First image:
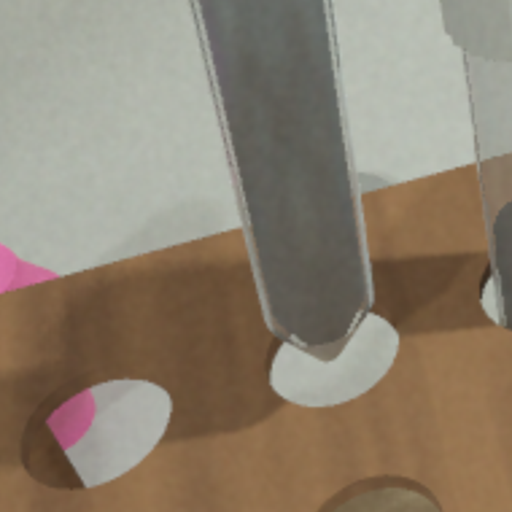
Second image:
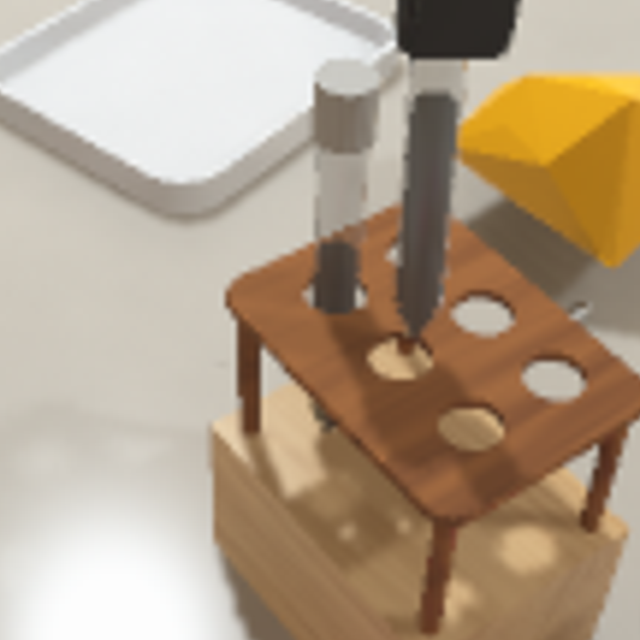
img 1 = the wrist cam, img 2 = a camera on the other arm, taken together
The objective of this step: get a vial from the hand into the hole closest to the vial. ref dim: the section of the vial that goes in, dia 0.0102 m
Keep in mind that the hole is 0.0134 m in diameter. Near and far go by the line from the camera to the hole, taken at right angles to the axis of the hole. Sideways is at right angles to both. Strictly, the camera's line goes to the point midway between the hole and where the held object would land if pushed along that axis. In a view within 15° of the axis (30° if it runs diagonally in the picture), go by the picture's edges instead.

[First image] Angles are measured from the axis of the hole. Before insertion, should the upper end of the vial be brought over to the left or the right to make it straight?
left
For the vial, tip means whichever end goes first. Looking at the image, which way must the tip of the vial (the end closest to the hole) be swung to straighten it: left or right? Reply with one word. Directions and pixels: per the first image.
right
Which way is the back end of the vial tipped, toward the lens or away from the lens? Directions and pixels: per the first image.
Toward the lens
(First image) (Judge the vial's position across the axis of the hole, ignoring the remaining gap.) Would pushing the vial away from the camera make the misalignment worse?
No
